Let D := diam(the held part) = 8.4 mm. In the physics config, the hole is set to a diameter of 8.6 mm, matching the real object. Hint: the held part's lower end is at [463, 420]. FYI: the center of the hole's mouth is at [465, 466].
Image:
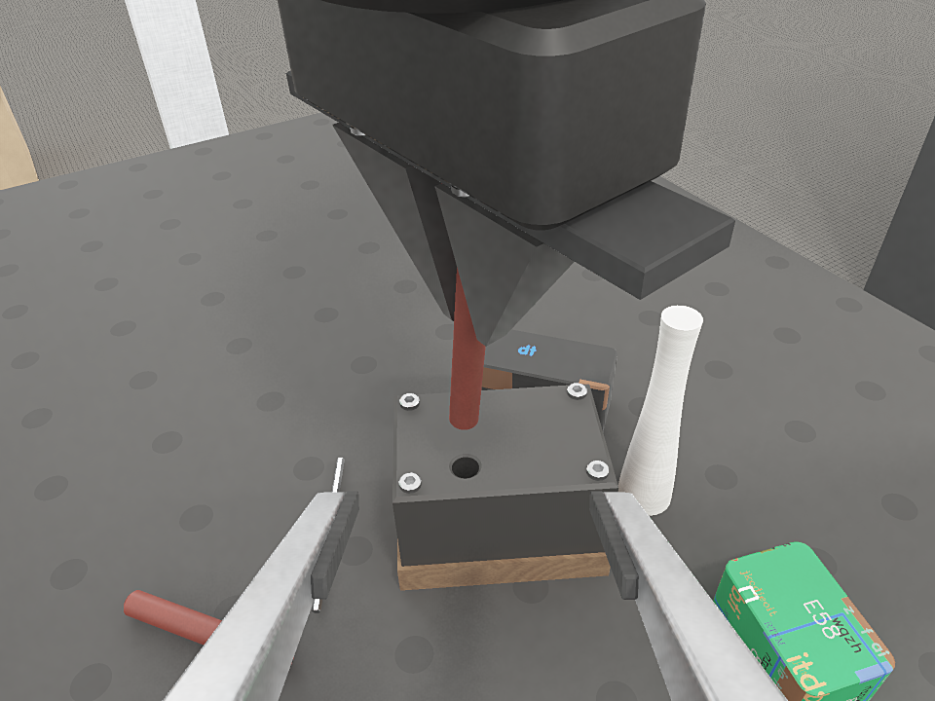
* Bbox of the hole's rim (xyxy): [451, 455, 479, 476]
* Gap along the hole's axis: 24.0 mm
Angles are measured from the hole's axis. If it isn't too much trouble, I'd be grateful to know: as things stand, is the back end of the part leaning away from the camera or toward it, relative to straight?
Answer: Toward
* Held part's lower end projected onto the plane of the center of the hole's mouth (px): [465, 474]
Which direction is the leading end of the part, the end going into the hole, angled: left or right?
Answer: left
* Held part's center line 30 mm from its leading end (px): [469, 346]
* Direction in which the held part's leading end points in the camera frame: [-0.05, 0.70, 0.71]
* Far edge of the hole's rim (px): [465, 455]
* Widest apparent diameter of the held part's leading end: 23 px
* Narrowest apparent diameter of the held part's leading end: 18 px
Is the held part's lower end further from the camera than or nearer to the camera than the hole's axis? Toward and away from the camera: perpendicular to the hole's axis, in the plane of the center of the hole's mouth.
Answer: Nearer
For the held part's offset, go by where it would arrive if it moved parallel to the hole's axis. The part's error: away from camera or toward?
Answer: Toward the camera.
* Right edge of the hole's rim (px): [479, 465]
